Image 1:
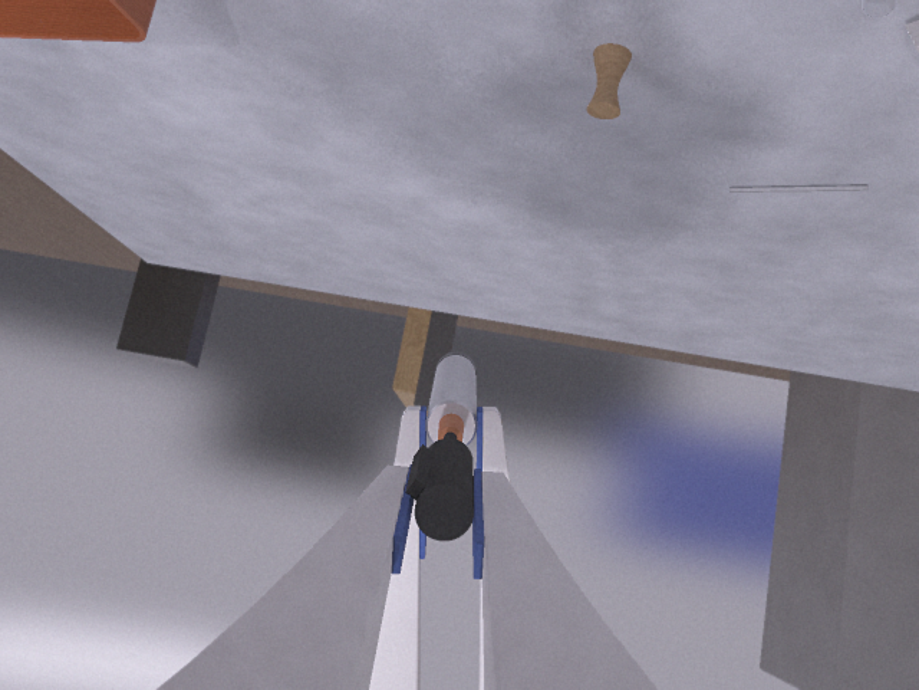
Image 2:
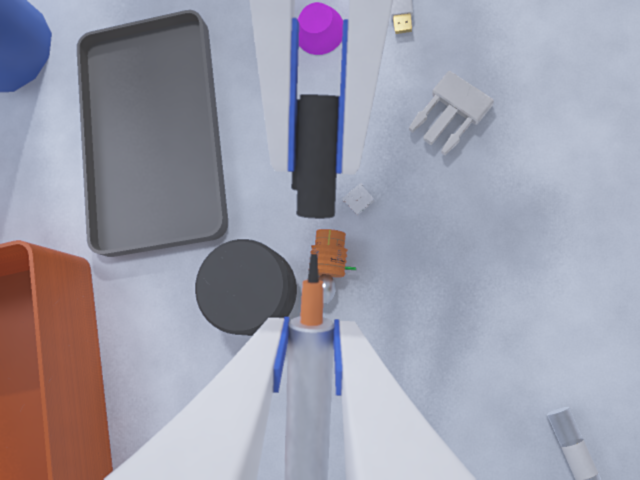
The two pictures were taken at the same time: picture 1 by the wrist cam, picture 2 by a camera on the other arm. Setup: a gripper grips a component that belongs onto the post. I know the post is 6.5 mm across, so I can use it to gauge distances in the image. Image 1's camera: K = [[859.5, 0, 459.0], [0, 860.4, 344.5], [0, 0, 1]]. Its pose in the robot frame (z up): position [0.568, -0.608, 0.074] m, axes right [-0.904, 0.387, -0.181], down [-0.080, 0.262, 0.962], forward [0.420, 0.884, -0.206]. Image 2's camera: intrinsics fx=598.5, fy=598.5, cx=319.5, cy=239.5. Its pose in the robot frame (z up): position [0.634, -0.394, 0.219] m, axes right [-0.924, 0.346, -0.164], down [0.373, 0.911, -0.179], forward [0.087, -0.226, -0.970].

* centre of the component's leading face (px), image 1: [448, 461]
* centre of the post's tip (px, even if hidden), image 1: [449, 447]
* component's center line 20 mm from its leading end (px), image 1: [446, 491]
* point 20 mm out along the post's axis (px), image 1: [447, 474]
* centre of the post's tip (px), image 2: [314, 254]
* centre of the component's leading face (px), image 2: [315, 215]
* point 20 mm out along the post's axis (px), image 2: [316, 182]
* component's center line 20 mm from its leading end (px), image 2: [318, 142]
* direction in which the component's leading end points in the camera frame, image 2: [-0.04, 0.98, 0.19]
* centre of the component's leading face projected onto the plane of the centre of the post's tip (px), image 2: [314, 254]
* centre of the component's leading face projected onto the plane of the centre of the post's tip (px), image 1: [449, 447]
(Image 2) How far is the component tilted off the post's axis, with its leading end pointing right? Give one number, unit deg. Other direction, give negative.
0
